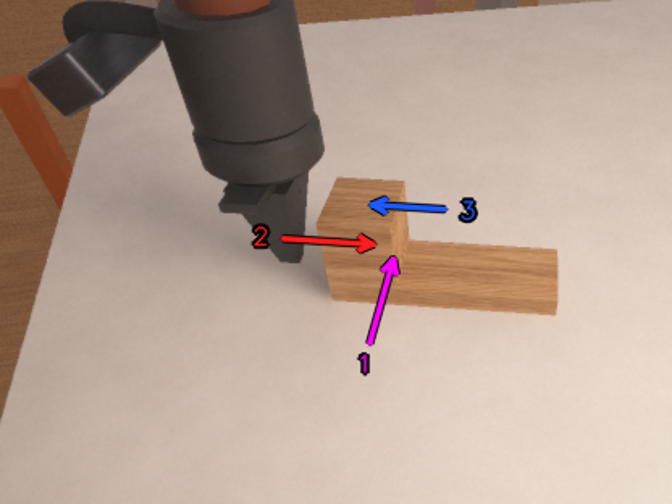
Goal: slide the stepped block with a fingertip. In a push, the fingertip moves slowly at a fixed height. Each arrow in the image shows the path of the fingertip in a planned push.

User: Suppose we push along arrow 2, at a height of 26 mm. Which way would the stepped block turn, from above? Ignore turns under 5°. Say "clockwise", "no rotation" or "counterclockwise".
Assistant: no rotation
